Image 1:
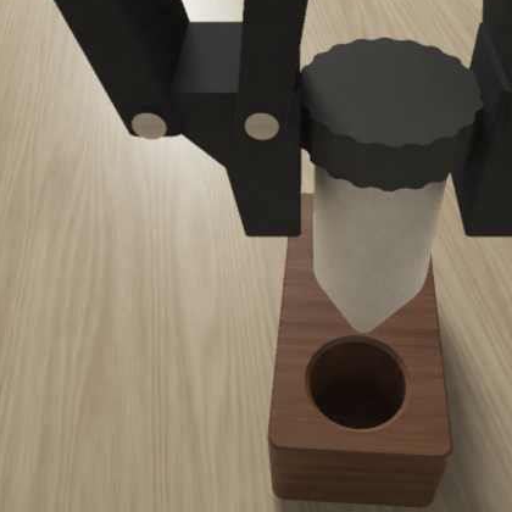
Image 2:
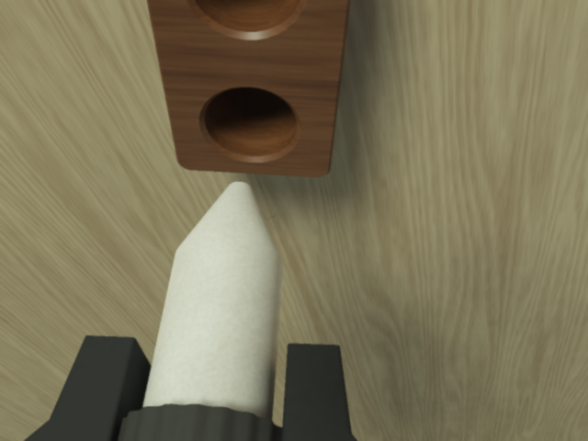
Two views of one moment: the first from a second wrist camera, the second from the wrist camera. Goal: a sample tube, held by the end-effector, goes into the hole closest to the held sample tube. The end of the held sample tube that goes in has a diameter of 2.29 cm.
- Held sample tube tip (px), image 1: (363, 321)
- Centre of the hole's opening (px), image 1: (357, 380)
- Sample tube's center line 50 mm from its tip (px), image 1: (381, 154)
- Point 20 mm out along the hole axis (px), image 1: (363, 335)
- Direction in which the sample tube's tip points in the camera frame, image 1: [0.00, 0.71, 0.71]
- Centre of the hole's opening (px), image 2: (250, 127)
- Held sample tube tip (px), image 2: (240, 189)
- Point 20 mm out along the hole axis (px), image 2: (242, 185)
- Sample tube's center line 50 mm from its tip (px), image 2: (209, 402)
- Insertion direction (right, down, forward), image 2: [0.05, -0.79, 0.61]
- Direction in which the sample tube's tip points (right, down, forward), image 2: [0.05, -0.80, 0.60]
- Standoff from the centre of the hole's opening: 23 mm
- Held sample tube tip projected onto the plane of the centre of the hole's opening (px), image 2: (249, 122)
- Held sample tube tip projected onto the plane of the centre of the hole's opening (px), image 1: (357, 374)
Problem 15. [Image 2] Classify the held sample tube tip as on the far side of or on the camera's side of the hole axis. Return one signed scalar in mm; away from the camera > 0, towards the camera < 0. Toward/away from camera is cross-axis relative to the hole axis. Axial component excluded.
-2
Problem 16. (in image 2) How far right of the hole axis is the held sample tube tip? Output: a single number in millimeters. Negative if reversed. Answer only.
0
